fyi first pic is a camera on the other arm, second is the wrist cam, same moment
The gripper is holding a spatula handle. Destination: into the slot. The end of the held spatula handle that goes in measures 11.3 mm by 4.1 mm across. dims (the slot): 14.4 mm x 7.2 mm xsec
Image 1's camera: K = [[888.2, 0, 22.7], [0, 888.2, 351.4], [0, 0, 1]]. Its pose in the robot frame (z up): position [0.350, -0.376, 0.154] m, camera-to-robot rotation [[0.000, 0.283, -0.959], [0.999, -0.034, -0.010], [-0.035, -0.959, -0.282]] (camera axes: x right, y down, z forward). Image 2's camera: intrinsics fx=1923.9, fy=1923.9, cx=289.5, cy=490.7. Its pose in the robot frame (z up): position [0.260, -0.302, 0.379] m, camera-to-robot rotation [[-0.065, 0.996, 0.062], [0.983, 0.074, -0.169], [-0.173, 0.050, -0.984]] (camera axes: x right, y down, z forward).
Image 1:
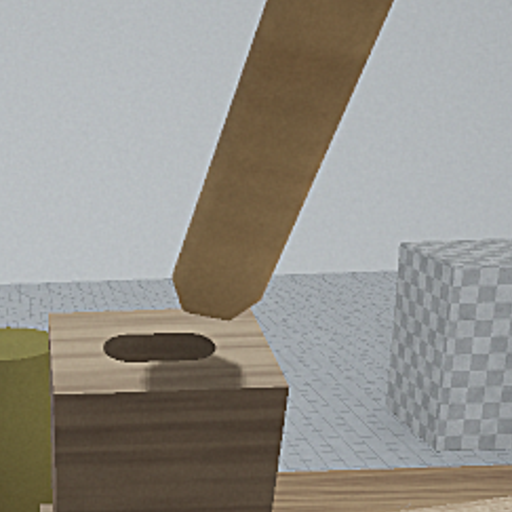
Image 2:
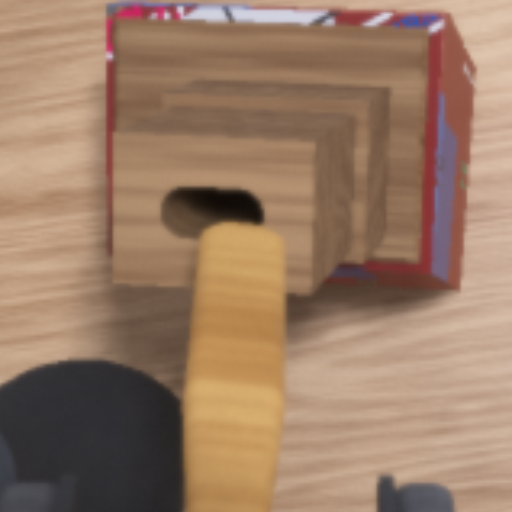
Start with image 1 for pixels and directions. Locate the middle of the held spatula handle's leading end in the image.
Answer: (207, 310)
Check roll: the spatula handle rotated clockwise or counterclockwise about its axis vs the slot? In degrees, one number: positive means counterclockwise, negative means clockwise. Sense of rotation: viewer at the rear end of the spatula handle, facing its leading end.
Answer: -7
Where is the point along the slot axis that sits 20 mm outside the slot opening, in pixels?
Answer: (166, 199)
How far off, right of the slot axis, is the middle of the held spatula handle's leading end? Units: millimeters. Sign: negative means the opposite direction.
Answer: 5.7
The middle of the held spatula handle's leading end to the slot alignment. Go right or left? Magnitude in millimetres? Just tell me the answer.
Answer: Left, 5.7 mm
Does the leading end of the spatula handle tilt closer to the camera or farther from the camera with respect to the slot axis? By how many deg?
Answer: Farther, 11 degrees
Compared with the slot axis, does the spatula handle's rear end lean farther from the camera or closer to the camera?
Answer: Closer
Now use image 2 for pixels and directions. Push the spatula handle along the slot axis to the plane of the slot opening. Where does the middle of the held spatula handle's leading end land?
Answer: (251, 225)
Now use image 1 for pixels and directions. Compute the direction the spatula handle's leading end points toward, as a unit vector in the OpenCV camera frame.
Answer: [-0.15, 0.72, 0.68]
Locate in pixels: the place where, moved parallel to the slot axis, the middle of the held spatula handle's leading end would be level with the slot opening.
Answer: (204, 350)
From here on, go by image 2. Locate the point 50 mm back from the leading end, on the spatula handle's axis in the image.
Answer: (233, 408)
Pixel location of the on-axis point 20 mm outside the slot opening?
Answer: (176, 237)
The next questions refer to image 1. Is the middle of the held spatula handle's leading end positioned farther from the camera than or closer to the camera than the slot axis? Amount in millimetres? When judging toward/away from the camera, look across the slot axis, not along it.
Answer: Closer, 0.2 mm
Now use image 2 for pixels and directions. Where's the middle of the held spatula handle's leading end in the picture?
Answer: (243, 232)
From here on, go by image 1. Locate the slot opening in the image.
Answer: (159, 346)
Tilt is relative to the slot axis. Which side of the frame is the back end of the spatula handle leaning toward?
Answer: Right
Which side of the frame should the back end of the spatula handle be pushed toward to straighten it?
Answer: Left
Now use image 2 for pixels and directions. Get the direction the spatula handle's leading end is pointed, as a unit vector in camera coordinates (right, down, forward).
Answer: [0.00, -0.51, 0.86]
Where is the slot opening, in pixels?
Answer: (212, 213)
